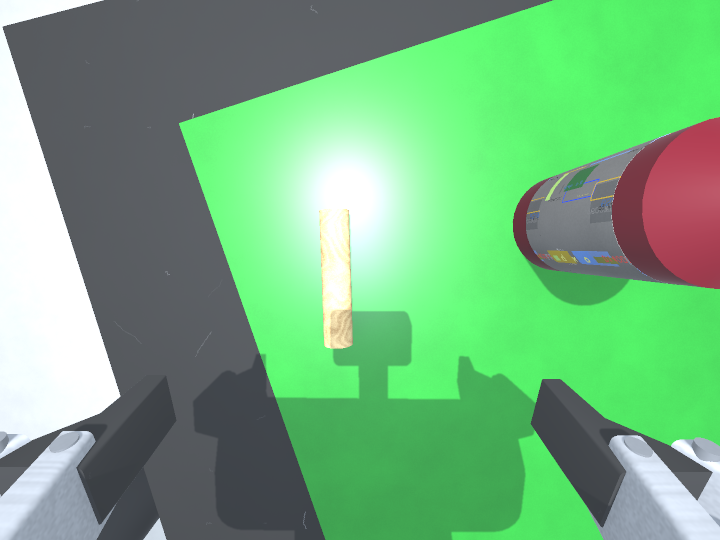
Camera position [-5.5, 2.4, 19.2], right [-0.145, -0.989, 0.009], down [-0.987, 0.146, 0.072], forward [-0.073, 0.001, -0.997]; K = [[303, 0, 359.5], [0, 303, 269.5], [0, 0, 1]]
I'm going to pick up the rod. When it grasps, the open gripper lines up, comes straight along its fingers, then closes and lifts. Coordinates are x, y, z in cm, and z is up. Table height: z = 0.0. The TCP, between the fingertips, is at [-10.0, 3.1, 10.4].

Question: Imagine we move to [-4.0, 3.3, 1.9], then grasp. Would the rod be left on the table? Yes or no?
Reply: Yes

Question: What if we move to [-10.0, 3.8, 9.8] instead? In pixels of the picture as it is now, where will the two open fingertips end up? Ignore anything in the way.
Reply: [161, 392] and [502, 395]

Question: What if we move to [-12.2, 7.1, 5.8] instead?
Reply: [157, 407] and [395, 410]

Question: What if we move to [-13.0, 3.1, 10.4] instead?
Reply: [190, 493] and [546, 495]

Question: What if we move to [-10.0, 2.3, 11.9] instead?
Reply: [169, 422] and [602, 426]
